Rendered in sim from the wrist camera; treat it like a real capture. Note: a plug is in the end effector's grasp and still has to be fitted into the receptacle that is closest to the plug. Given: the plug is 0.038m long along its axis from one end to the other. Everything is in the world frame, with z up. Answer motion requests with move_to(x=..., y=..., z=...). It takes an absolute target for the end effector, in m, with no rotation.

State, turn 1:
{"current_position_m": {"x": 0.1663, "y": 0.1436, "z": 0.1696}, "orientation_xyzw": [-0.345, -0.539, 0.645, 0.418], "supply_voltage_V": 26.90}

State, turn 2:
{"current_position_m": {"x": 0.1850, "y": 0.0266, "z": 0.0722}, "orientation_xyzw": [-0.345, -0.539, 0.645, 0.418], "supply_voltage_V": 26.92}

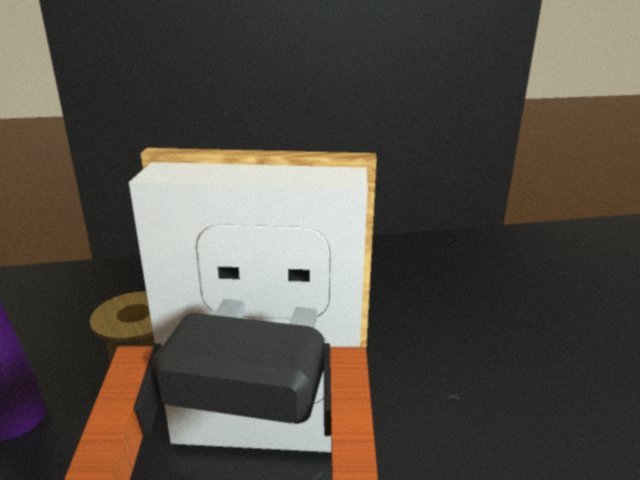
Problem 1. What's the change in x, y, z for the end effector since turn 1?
{"x": 0.0187, "y": -0.1170, "z": -0.0974}
